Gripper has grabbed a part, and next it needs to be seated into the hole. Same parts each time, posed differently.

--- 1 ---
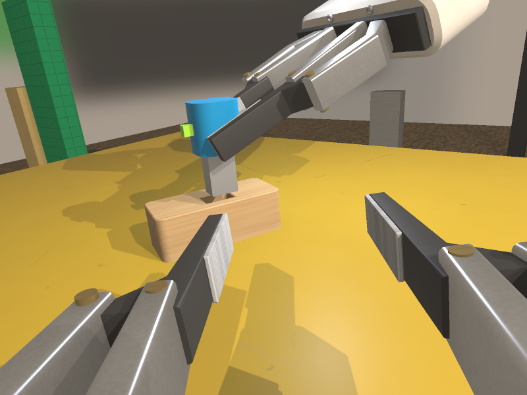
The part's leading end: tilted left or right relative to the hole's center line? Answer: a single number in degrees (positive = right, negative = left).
0.0
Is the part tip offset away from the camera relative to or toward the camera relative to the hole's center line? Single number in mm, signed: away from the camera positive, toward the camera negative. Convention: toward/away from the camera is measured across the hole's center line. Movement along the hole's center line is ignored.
-8
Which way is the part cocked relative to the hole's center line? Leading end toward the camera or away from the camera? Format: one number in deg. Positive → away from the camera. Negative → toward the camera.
0.0
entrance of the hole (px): (217, 196)
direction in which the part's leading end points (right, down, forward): [0.07, 0.93, 0.35]
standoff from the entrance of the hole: 6 mm

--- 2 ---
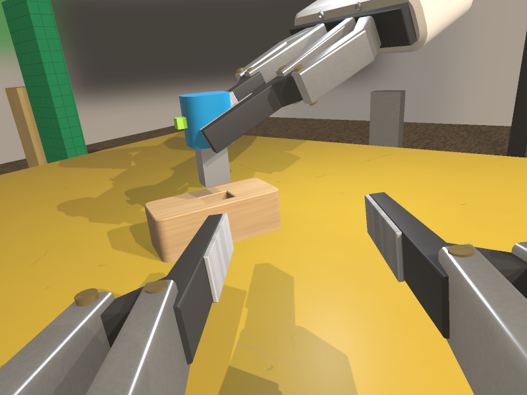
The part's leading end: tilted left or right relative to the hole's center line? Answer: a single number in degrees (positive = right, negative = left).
0.0
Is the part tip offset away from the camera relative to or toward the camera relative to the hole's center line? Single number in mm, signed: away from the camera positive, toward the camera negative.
0
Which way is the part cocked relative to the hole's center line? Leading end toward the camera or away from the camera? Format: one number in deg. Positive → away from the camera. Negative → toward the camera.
0.0
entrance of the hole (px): (217, 196)
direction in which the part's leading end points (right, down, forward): [0.07, 0.93, 0.35]
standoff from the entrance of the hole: 9 mm

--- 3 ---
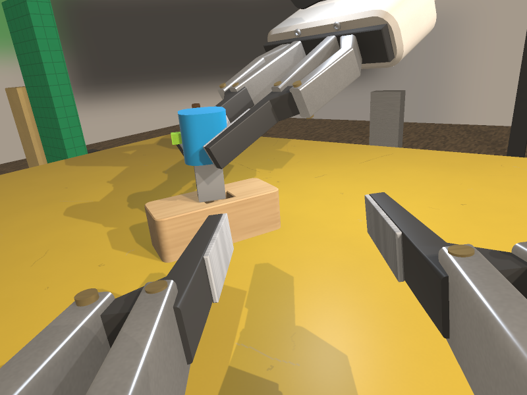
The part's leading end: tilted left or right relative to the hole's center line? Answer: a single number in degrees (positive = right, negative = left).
-0.7
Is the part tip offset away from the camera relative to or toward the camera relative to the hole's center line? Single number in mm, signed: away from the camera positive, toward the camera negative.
-1
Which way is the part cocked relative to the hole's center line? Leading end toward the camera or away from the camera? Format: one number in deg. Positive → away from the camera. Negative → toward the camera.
1.8
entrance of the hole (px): (217, 196)
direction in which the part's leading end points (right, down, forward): [0.06, 0.93, 0.38]
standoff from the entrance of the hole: 0 mm

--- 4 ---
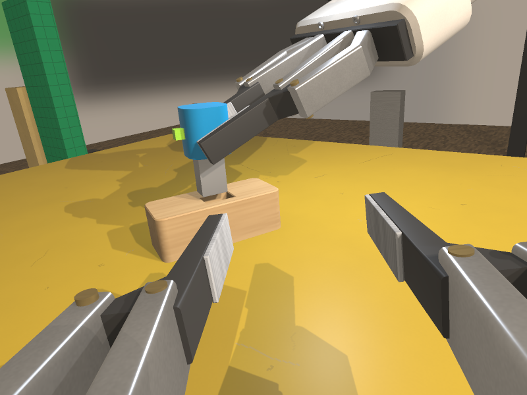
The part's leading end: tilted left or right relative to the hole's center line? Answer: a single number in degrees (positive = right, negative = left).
-0.5
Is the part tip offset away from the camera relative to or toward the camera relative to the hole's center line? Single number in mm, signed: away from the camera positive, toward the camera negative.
3
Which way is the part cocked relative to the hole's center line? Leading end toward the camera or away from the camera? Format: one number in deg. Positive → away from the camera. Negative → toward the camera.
0.8
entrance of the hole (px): (217, 196)
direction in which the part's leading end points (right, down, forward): [0.06, 0.93, 0.36]
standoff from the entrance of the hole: 2 mm

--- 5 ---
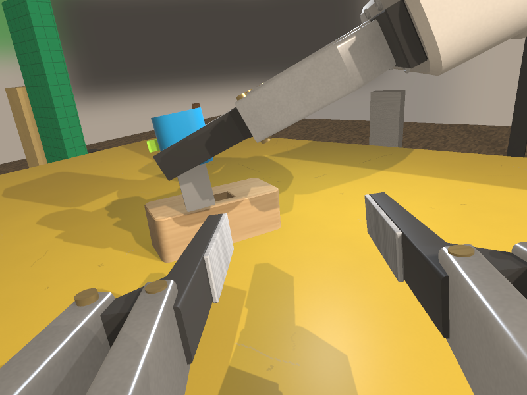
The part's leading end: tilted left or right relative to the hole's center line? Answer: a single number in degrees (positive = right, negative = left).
6.6
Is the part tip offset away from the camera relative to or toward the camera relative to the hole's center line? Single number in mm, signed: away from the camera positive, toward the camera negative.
-18
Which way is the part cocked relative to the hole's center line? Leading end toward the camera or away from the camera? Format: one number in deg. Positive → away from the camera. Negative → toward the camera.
-5.9
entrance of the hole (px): (217, 196)
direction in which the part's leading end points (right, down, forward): [0.20, 0.94, 0.27]
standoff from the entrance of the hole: 2 mm

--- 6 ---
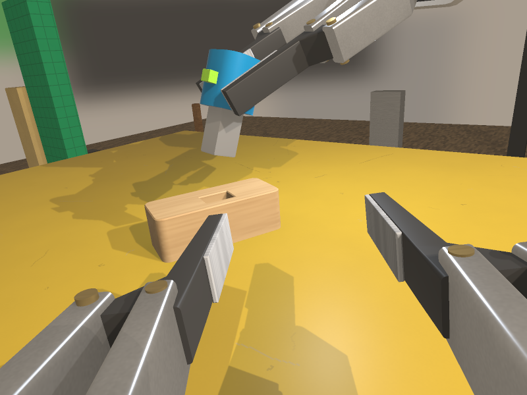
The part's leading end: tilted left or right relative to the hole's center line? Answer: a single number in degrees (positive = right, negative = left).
-17.5
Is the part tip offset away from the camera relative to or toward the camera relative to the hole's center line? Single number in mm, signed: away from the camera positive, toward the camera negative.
-13
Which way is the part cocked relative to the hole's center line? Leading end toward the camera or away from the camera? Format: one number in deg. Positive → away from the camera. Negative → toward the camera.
-7.6
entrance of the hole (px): (217, 196)
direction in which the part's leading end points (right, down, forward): [-0.21, 0.96, 0.18]
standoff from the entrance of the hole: 28 mm

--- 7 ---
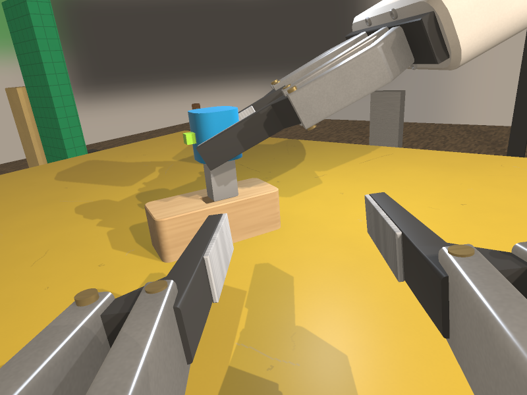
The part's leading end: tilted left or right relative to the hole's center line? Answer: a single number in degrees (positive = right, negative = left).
0.0
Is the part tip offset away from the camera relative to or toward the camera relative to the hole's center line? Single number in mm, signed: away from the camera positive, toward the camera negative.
-1
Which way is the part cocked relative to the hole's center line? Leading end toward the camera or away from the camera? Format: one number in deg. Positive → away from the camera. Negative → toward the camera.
0.0
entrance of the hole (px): (217, 196)
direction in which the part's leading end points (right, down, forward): [0.07, 0.93, 0.35]
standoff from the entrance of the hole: 0 mm

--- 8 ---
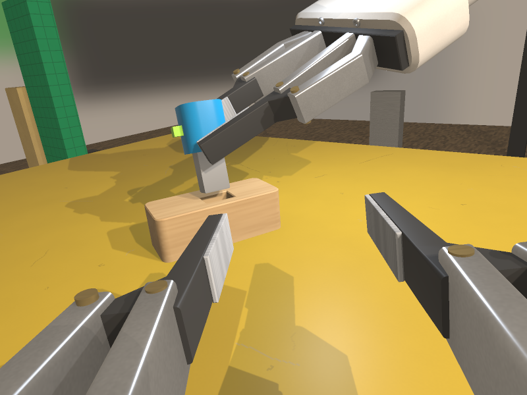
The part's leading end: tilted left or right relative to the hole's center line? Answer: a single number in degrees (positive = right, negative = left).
4.0
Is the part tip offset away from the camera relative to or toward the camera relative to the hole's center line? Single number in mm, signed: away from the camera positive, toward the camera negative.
2
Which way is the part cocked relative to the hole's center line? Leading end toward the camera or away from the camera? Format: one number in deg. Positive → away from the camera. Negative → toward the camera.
-12.3
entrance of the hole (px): (217, 196)
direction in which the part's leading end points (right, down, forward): [0.17, 0.97, 0.15]
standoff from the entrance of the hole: 4 mm
